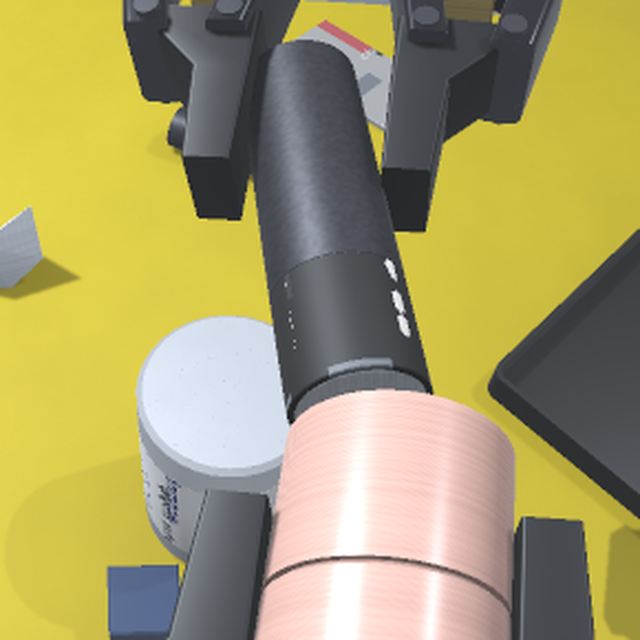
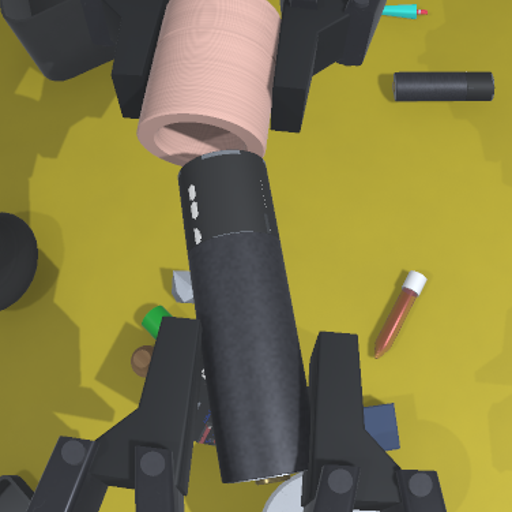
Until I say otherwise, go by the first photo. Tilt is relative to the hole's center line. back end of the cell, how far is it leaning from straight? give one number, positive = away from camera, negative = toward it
-2.8°
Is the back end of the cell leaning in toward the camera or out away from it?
toward
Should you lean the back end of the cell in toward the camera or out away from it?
away
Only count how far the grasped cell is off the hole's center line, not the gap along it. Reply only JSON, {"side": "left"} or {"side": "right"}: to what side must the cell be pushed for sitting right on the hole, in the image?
{"side": "right"}
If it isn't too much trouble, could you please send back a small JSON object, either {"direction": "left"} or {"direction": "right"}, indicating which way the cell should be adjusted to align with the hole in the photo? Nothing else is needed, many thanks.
{"direction": "right"}
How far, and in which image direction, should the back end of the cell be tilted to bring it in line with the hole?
16.1° to the right
